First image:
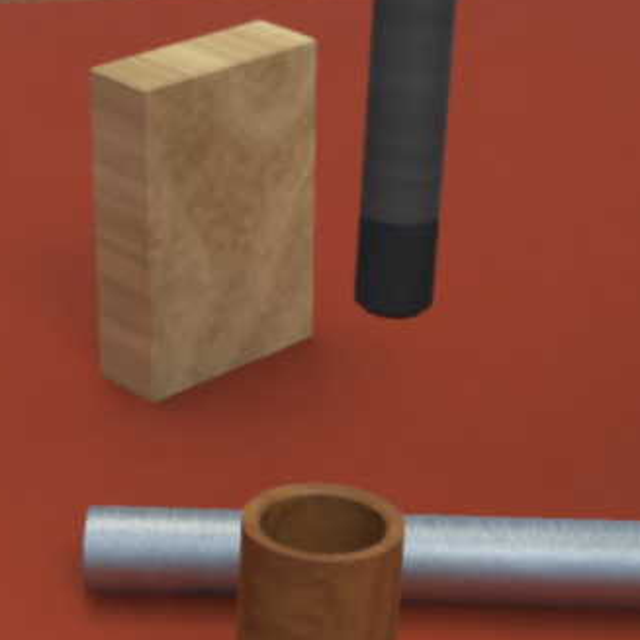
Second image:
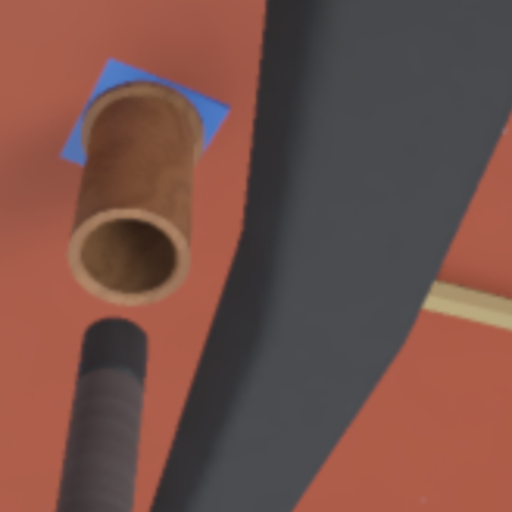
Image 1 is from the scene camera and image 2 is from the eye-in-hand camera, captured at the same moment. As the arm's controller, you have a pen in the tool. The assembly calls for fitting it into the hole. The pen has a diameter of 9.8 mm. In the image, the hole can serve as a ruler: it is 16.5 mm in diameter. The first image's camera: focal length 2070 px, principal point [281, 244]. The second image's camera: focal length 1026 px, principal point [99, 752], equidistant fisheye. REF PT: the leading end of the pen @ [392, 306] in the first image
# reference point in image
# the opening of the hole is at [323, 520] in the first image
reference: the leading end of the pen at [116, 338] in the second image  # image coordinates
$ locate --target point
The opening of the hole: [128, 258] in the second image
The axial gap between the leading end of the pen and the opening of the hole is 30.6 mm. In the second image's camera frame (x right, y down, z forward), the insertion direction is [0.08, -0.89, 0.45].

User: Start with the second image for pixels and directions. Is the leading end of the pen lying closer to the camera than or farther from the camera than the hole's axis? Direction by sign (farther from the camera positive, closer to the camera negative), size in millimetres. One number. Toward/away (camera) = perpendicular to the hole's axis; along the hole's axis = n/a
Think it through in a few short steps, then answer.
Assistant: The second image: leading end at [116, 338], hole at [128, 258]
The first image: leading end at [392, 306], hole at [323, 520]
Let g be the gap along the axis, d the offset away from the second image's camera, and s the offset to the right in the second image
s ≈ -0.6 mm
In the second image it looks 12.1 mm out along the axis: 0.58 g + 0.81 d = 12.1
In the first image it looks 26.6 mm out along the axis: 0.88 g + 0.09 d - 0.46 s = 26.6
Solving: g = 30.6 mm, d = -7.0 mm
Final answer: -7.0
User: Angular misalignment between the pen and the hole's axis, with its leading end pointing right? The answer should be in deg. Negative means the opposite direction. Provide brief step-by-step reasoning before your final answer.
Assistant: Leading end at [116, 338]
30 mm back along its center line: [97, 486]
If it were straight, that would be at [99, 486]
The difference has a component of 2.3 px left
At about 7.8 px/mm, that's 2.3 / 7.8 = 0.3 mm
Its rear end leans asin(0.3 / 30) = 1° that way, so its leading end points right
Final answer: +1
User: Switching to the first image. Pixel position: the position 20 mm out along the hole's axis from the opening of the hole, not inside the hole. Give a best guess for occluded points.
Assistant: [331, 379]
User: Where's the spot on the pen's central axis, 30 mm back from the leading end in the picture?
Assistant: [409, 71]
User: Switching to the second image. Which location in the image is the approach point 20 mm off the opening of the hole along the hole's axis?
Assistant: [121, 329]
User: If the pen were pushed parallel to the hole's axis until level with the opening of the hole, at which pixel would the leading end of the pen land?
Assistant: [129, 225]
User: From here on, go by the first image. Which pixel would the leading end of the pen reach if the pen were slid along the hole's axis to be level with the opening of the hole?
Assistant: [377, 526]
